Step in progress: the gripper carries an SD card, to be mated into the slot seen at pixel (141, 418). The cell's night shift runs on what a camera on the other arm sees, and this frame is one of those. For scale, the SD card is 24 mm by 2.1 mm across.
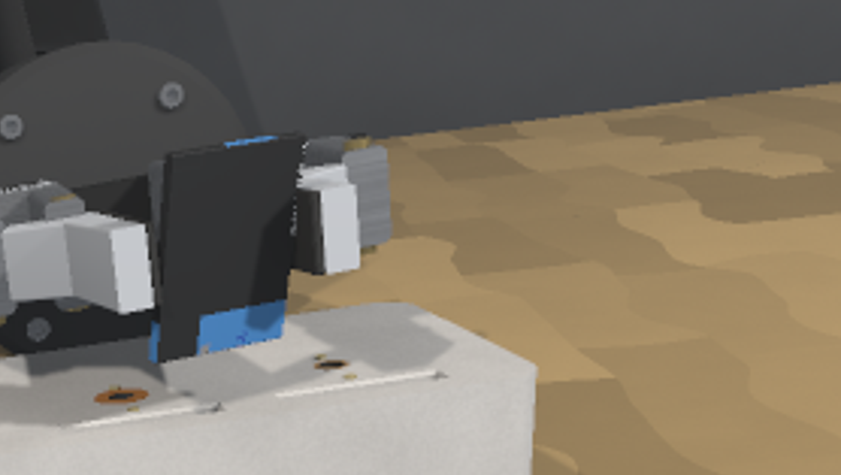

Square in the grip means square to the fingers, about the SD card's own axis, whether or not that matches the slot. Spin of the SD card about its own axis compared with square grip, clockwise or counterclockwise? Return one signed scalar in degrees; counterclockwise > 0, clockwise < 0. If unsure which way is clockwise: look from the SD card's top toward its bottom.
19.3

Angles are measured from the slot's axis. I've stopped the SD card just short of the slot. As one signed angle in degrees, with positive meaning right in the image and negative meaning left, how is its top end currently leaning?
7.1°

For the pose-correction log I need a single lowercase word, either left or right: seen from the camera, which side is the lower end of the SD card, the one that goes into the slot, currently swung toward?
left

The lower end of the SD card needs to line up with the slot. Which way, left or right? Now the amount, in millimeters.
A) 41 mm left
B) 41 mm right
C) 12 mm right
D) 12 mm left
D

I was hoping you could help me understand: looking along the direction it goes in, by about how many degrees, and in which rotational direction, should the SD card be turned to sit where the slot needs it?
20.2° clockwise

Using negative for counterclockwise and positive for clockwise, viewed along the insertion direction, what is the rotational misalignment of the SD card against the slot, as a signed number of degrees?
-20.2°

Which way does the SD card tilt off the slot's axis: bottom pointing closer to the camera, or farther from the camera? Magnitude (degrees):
Farther, 6.8°

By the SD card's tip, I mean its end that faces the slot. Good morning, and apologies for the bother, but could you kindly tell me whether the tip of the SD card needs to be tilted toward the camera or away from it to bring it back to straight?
Toward

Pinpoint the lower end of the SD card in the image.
[216, 349]

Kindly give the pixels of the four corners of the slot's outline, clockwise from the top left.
[60, 426], [215, 403], [222, 410], [65, 433]

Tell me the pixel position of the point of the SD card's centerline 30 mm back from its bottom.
[235, 156]

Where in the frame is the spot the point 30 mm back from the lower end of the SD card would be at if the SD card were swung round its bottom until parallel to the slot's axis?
[209, 153]

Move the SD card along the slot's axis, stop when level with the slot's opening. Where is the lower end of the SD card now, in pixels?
[218, 414]
